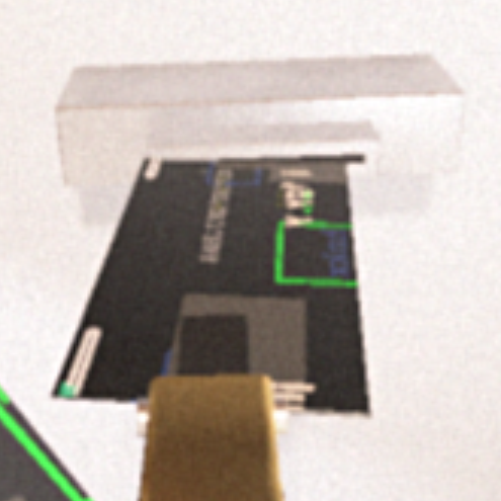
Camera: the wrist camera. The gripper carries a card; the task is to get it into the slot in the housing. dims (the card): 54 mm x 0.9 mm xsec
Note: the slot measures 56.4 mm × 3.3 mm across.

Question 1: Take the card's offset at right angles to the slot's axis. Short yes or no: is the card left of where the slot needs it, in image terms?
Yes

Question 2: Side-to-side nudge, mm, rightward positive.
5.1 mm

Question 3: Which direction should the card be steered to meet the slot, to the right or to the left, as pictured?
It should be steered to the right.

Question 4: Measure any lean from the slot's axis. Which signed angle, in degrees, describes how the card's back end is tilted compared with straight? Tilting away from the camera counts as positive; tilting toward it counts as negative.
+2°

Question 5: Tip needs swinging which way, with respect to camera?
Away from the camera.

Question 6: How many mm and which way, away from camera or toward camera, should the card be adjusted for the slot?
4.4 mm away from the camera.

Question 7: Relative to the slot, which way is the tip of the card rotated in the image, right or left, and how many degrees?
Right, 7 degrees
